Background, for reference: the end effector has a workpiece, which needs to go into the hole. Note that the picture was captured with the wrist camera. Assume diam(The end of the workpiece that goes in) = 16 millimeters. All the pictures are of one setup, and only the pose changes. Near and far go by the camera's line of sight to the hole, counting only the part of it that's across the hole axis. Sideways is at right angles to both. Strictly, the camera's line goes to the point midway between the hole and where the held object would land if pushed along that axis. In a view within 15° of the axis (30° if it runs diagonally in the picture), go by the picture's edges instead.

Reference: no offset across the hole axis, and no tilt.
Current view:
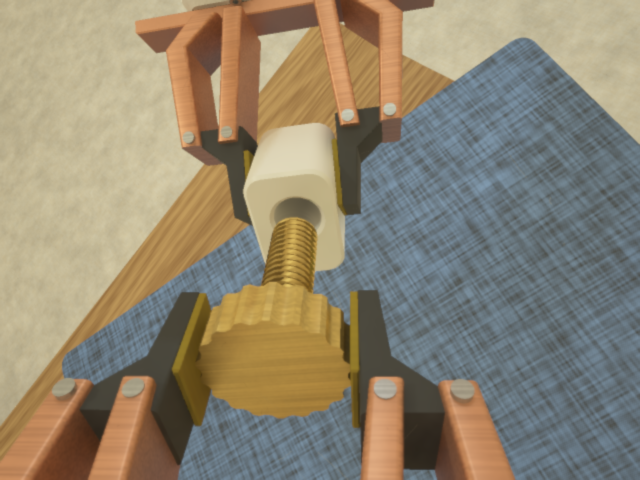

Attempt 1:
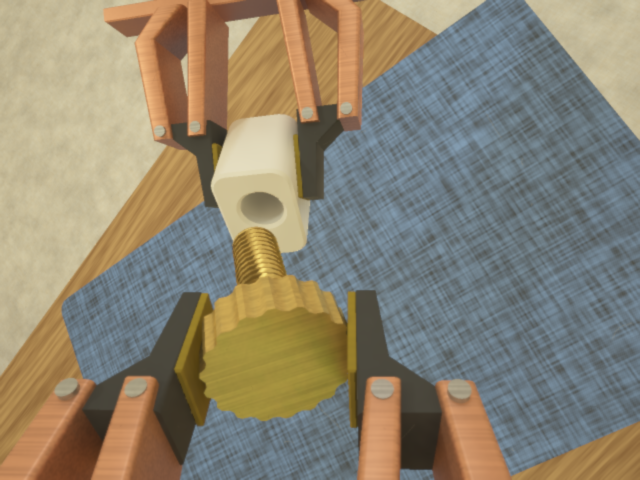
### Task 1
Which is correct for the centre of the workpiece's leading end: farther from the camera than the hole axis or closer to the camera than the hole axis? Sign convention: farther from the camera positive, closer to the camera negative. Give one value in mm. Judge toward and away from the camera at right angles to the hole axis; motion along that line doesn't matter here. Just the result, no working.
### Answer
-7.0
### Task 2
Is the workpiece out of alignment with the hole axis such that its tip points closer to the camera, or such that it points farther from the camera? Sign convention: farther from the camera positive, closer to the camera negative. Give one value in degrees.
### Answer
17
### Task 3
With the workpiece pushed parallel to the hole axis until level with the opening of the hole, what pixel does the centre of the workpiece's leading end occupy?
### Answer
(263,197)
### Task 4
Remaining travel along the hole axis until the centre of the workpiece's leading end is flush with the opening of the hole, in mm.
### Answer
25.1 mm

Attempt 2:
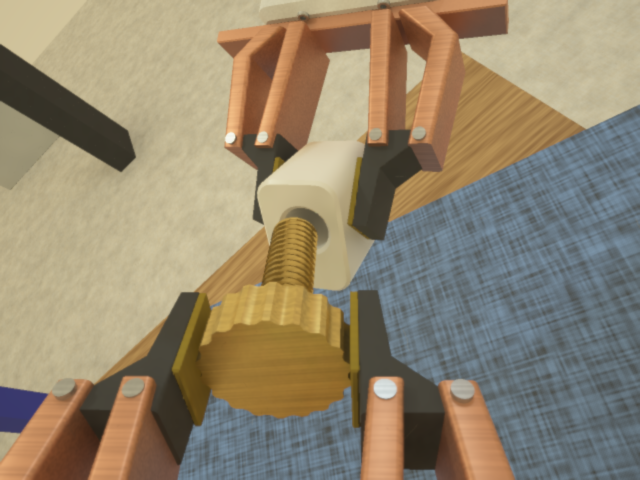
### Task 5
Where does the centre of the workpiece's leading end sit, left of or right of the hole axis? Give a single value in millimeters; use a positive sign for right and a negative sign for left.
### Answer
-1.6
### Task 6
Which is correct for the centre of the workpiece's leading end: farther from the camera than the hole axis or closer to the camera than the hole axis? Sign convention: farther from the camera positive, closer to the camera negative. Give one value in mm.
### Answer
-0.7
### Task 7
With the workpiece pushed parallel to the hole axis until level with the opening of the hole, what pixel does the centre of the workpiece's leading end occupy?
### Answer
(301,227)
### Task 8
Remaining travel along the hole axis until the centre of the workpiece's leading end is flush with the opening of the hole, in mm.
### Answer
5.5 mm

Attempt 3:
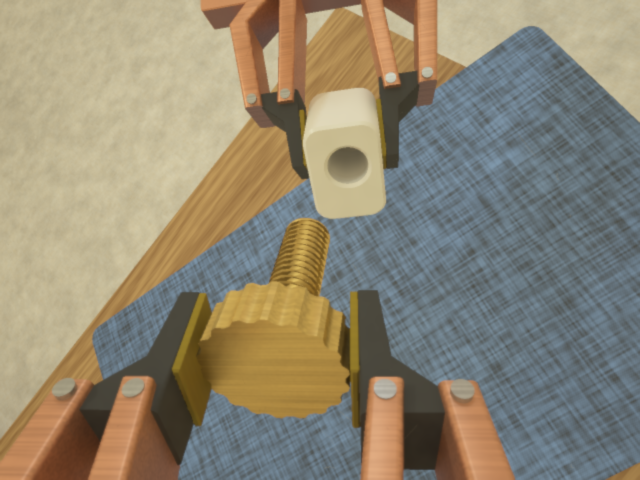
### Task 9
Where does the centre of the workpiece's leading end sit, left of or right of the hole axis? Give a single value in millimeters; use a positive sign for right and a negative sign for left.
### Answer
-13.4
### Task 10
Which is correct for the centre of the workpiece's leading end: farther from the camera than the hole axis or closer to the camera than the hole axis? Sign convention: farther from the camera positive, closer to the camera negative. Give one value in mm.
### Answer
1.9
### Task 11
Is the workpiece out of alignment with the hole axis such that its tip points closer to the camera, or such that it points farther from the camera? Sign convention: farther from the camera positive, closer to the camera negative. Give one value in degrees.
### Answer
0
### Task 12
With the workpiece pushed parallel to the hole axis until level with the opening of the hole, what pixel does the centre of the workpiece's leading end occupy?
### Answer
(315,169)
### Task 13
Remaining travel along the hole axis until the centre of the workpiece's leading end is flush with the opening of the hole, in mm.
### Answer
46.0 mm

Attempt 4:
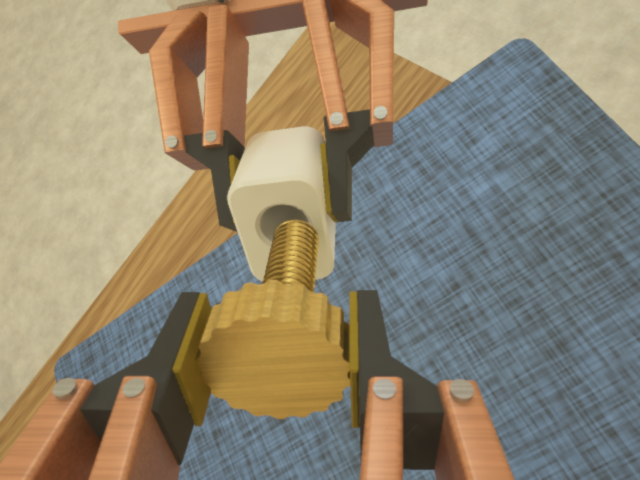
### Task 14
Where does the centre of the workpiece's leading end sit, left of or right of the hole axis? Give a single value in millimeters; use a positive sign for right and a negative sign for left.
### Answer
4.7
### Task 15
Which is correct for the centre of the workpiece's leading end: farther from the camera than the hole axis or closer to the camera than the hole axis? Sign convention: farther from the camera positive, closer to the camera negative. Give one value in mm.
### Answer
2.1
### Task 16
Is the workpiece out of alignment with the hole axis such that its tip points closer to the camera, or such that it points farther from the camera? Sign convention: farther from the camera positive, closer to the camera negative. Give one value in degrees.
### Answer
1
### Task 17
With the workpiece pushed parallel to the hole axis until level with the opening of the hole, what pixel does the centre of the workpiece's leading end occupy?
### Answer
(296,235)
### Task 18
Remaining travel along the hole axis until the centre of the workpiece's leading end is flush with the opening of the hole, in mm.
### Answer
1.5 mm

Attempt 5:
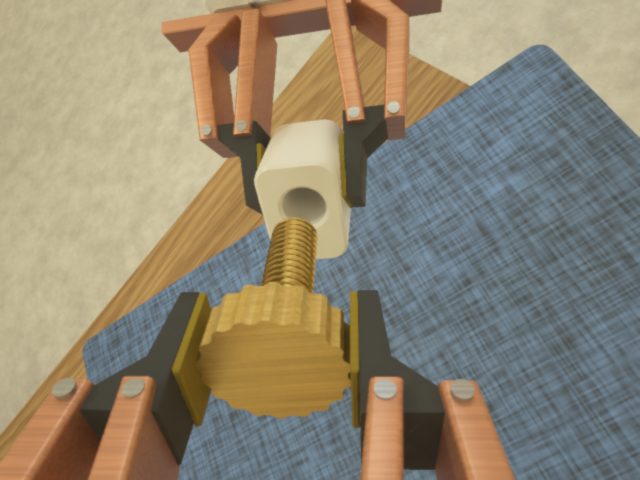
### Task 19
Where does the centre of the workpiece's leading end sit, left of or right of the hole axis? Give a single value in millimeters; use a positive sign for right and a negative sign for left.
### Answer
-0.8
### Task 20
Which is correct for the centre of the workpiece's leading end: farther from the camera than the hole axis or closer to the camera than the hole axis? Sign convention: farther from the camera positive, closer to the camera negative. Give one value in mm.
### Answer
-3.0
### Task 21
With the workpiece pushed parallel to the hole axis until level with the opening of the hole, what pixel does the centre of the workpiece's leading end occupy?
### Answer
(303,202)
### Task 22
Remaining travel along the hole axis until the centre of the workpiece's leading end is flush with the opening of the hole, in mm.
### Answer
21.2 mm

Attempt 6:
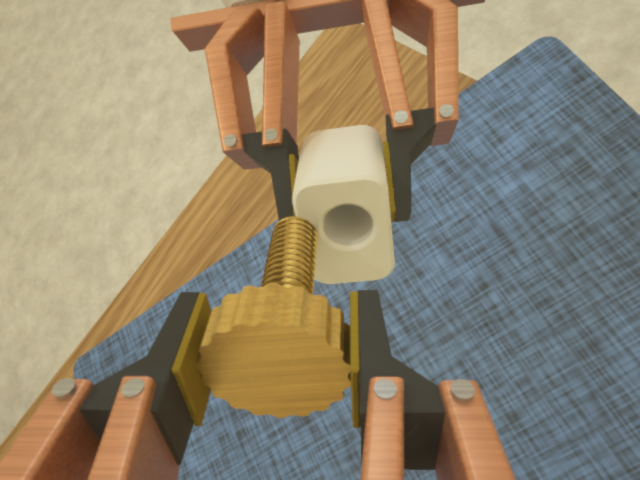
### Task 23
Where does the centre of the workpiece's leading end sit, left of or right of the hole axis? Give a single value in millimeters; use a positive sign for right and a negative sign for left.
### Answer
-17.7
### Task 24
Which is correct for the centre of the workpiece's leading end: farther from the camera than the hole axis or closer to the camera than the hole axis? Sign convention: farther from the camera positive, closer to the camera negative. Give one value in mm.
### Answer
3.7
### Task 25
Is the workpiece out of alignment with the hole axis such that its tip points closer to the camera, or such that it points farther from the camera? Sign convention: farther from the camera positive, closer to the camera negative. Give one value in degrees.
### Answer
-1
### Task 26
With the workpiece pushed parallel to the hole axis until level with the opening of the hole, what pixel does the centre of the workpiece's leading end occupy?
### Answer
(295,232)
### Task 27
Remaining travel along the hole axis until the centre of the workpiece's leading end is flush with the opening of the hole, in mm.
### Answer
0.7 mm
